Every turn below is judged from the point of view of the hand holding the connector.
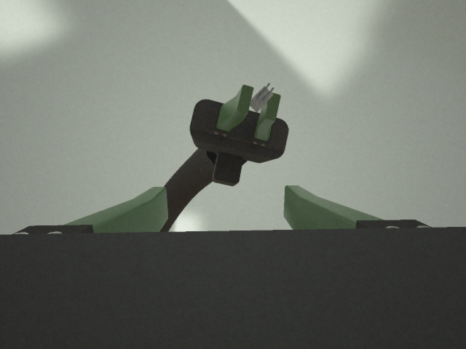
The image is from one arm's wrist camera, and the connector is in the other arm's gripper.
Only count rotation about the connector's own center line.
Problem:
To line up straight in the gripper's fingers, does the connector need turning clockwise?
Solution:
Yes
